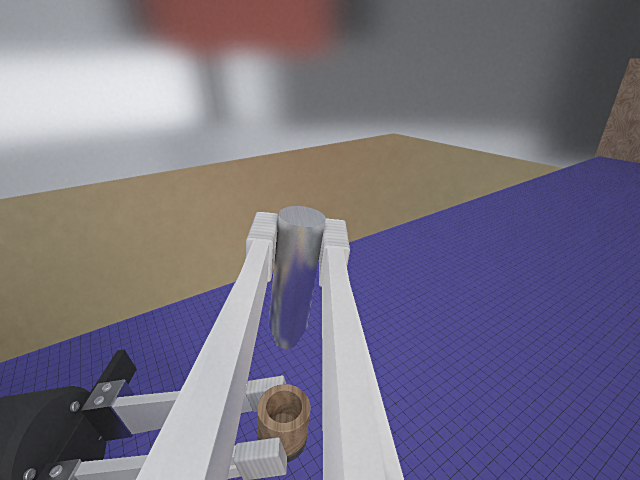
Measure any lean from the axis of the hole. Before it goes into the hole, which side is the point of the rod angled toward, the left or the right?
It's angled toward the left.
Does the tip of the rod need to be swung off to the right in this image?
Yes.
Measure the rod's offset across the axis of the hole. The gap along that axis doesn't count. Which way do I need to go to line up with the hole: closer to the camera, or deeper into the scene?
Closer to the camera.
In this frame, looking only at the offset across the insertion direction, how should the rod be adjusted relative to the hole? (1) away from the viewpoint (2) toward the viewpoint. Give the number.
2
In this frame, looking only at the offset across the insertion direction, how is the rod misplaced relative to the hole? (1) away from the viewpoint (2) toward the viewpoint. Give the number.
1
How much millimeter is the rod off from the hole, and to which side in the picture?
1.0 mm to the left
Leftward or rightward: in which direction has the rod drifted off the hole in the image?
Leftward
